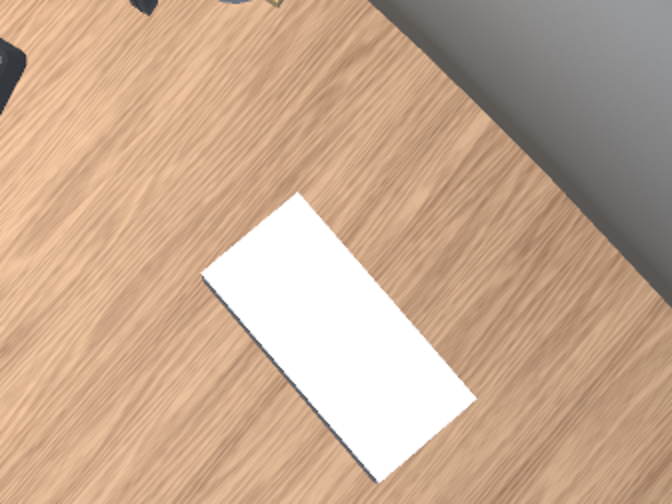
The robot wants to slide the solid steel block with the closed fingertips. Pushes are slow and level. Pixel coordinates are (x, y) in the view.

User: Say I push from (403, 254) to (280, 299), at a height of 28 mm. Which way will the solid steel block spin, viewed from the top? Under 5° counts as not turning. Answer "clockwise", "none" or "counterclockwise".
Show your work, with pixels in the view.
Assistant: In the view, it goes mostly left.
The center of mass is at (336, 338).
The push's line passes above the center of mass.
Pushing left, above the center of mass, turns it counterclockwise.
Answer: counterclockwise
